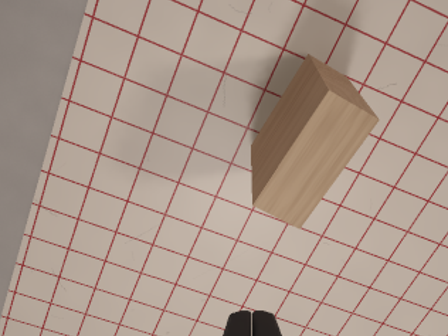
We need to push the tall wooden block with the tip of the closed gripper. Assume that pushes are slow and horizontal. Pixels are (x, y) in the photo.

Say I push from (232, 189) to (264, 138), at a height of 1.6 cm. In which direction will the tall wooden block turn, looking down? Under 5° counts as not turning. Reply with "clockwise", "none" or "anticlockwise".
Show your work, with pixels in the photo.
In the photo, it goes mostly up.
The center of mass is at (304, 134). Projected to the push's height, it's at (299, 120).
The push's line passes left of the center of mass.
Pushing up, left of the center of mass, turns it clockwise.
Answer: clockwise
